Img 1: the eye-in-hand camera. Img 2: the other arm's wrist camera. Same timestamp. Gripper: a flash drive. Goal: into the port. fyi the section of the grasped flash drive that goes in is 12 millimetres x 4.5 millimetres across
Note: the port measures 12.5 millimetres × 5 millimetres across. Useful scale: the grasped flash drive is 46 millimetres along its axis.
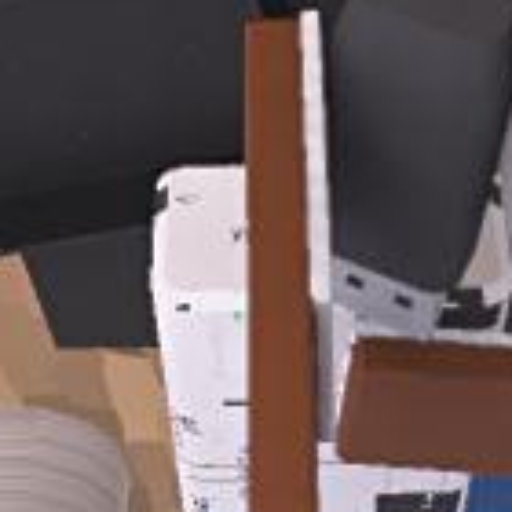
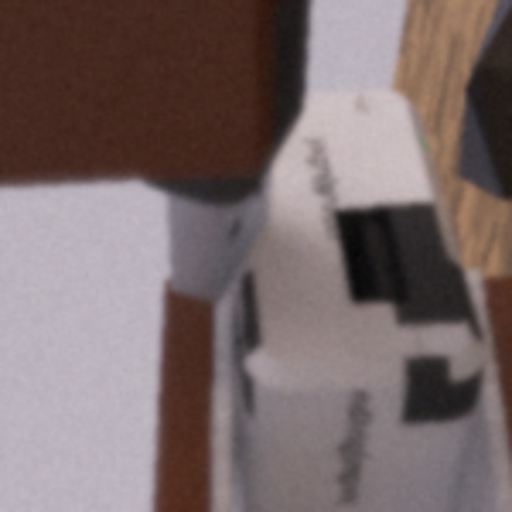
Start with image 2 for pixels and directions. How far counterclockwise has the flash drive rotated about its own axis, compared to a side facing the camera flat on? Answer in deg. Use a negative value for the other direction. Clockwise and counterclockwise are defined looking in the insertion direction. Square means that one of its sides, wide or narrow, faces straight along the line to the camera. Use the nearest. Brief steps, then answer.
Across its leading end, its midline runs from (198, 244) to (246, 258)
Square to the camera, that would run from (195, 251) to (248, 251)
So it's rolled about 23° clockwise
Final answer: -23

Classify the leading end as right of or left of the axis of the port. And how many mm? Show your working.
Leading end at (222, 251), port at (370, 253)
Gap along the axis ≈ 0.5 mm
Pushed straight in, it lands at (222, 255)
Its miss has a component of 147.6 px left
Scale that way ≈ 11.72 px/mm
Offset = 147.6 / 11.72 = 12.6 mm
Final answer: 12.6 mm left

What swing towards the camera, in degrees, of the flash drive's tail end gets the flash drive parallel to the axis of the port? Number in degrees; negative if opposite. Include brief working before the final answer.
If it were straight, the flash drive would be seen about 49° from end-on
It's seen about 46° from end-on
Its tail end leans 49 - 46 = 3° closer to the camera, so its leading end points farther from the camera
Final answer: -3

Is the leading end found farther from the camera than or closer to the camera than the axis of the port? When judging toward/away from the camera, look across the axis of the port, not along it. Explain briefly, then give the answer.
Image 2: leading end at (222, 251), port at (370, 253)
Image 1: leading end at (381, 305), port at (381, 211)
Let g be the gap along the axis, d the offset away from image 2's camera, and s the offset to the right in image 2
s ≈ -12.6 mm
In image 2 it looks -0.9 mm out along the axis: 0.75 g + 0.66 d + 0.05 s = -0.9
In image 1 it looks 0.9 mm across the axis (right is positive): -1.0 d = 0.9
Solving: g = 0.4 mm, d = -0.9 mm
Final answer: closer

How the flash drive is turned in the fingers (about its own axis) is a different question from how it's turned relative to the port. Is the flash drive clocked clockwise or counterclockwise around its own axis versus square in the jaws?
clockwise

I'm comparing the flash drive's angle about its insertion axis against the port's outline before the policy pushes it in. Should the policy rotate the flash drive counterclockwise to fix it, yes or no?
Yes.

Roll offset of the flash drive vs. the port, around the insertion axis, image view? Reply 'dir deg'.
cw 26
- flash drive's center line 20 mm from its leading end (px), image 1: (403, 189)
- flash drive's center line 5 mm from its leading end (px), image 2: (222, 207)
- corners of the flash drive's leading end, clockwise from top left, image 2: (224, 200), (272, 214), (219, 306), (169, 291)
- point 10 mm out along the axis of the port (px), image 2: (378, 158)
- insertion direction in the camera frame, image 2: [0.00, 0.69, 0.73]
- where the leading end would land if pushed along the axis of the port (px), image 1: (381, 308)

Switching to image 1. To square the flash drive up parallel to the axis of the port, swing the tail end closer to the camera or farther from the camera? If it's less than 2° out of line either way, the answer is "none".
none

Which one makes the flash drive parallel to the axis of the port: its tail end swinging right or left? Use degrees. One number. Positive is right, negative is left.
-3

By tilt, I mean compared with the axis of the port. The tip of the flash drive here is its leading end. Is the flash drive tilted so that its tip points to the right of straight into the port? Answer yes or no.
no
